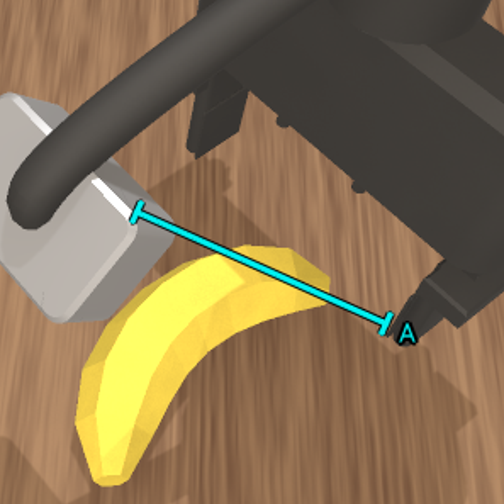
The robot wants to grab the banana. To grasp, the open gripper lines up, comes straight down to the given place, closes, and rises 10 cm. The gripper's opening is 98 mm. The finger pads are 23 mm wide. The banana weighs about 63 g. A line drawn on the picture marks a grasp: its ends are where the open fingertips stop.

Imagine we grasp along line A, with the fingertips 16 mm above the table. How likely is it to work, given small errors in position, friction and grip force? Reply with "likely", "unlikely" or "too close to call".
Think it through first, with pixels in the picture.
Open fingertips: [136, 212] and [385, 323]
Way in: clear.
The fingers overlap it by 12 mm from their tips.
They meet a corner or a slope.
That's too steep for friction to hold.
Answer: unlikely
